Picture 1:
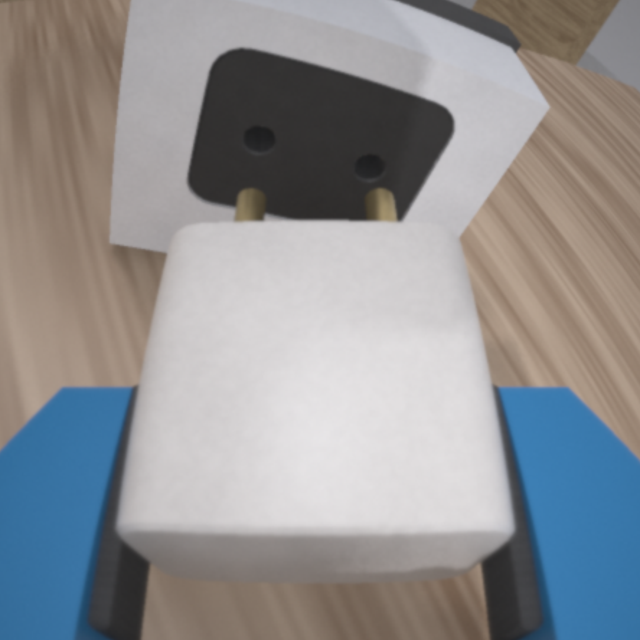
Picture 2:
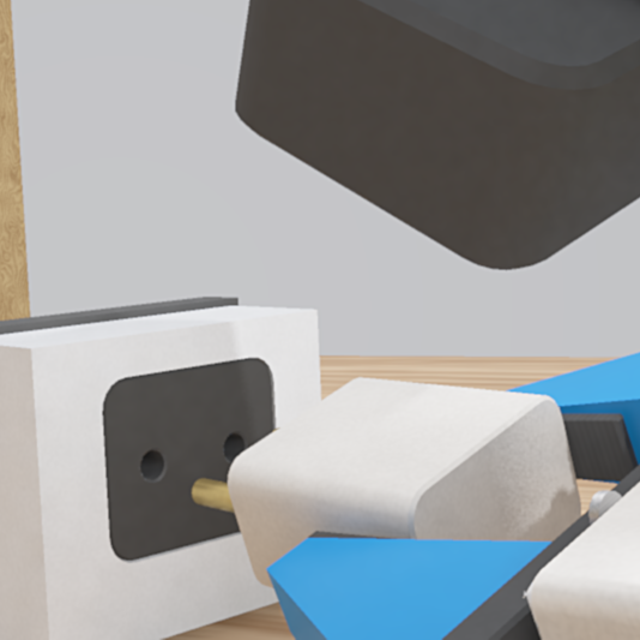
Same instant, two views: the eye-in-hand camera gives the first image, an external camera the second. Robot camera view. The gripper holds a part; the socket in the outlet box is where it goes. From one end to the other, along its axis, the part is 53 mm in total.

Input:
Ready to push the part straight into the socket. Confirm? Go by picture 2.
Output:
No. Roll the part 18 degrees clockwise, as seen from its back end. Then slide it straight in.
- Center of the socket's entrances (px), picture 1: (315, 154)
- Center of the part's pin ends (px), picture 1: (315, 196)
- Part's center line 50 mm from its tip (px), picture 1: (315, 534)
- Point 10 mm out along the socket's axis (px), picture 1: (315, 190)
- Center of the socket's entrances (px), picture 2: (195, 456)
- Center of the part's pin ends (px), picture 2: (239, 464)
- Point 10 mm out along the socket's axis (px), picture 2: (234, 463)
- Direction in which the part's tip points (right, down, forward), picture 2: [-0.61, -0.03, 0.80]
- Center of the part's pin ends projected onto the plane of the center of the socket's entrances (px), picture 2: (195, 456)
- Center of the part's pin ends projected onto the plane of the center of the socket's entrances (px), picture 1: (315, 154)
